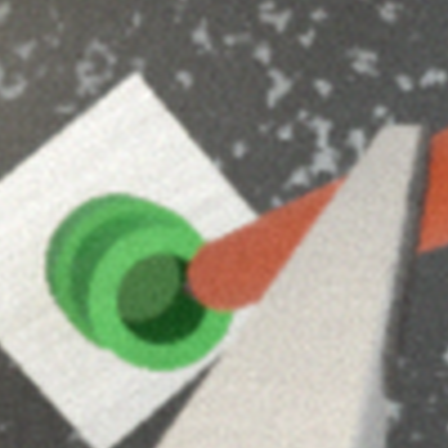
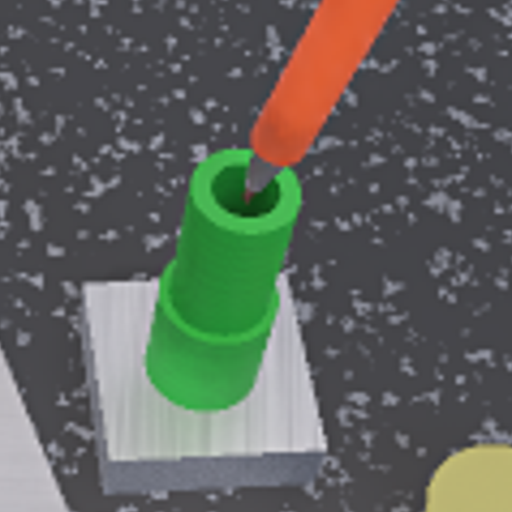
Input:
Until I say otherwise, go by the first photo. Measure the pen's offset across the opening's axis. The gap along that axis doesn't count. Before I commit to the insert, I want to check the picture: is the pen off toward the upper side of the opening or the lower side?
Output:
It's off toward the upper side in the picture.

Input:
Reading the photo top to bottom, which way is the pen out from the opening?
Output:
Toward the top

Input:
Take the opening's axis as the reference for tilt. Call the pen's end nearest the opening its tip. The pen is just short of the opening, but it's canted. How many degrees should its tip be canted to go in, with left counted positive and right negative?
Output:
-5°

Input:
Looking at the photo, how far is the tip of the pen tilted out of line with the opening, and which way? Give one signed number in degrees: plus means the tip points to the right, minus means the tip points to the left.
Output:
-5°

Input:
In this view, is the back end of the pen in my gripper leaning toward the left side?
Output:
No

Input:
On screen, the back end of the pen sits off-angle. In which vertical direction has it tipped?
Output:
Up

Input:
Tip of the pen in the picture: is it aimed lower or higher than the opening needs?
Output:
lower

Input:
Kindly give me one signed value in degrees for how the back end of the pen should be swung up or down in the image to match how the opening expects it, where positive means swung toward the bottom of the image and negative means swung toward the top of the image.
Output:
+10°

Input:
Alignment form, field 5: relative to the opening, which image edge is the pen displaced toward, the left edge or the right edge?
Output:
Right edge

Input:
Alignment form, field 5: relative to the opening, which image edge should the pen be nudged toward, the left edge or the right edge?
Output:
Left edge

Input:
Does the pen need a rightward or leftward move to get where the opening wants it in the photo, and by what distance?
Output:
Leftward, 3.3 mm
